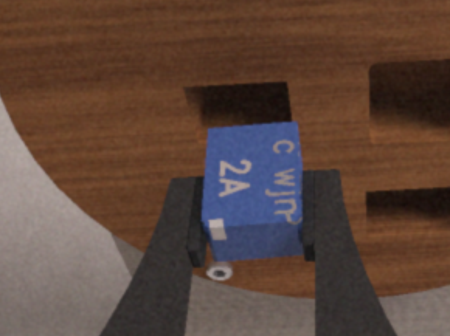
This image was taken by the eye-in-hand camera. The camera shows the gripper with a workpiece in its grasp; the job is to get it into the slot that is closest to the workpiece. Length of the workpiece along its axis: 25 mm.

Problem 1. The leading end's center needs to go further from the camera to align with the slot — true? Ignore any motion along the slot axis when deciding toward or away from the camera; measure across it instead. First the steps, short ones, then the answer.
Leading end at (256, 143), slot at (240, 113)
Gap along the axis ≈ 10.7 mm
Pushed straight in, it lands at (259, 107)
Its miss has a component of 7.7 px nearer to the camera
Scale that way ≈ 3.64 px/mm
Offset = 7.7 / 3.64 = 2.1 mm
Answer: Yes

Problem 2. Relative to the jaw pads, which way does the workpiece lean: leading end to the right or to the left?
Left

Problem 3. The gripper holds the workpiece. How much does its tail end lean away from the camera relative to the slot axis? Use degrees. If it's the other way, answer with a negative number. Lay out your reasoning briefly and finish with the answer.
Leading end at (256, 143)
20 mm back along its center line: (256, 221)
If it were straight, that would be at (252, 221)
The difference has a component of 0.7 px nearer to the camera
At about 3.55 px/mm, that's 0.7 / 3.55 = 0.2 mm
Its tail end leans asin(0.2 / 20) = 1° that way, so its leading end points further from the camera
Answer: -1

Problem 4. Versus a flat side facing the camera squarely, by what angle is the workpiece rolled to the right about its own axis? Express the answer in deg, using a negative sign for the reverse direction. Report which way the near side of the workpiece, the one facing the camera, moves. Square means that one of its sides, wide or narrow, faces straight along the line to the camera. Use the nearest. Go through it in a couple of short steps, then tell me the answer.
Across its leading end, its midline runs from (218, 146) to (294, 140)
Square to the camera, that would run from (218, 142) to (295, 144)
So it's rolled about 8° to the left
Answer: -8
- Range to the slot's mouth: 14.8 cm
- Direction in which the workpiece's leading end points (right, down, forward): [-0.07, -0.77, 0.64]
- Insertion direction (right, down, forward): [-0.04, -0.77, 0.63]
